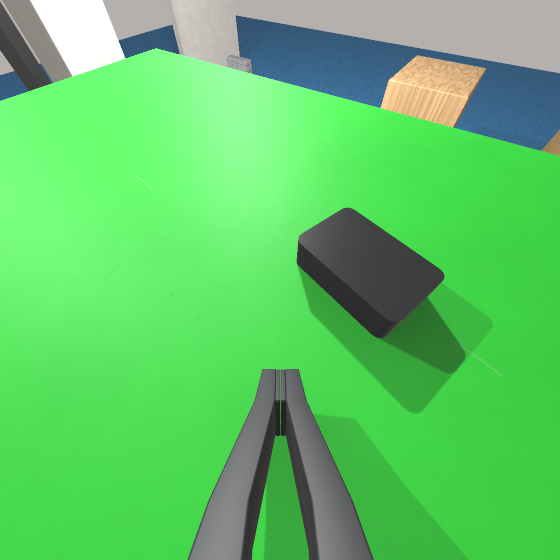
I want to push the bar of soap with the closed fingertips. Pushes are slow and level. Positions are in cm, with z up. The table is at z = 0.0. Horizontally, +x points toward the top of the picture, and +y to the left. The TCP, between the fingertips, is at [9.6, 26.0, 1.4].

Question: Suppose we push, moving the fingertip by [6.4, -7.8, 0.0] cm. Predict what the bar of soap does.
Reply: It slides, and turns counterclockwise by about 40° (seen from above).

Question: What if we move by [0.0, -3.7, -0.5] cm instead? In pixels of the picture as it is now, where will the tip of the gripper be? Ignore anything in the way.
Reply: [350, 387]
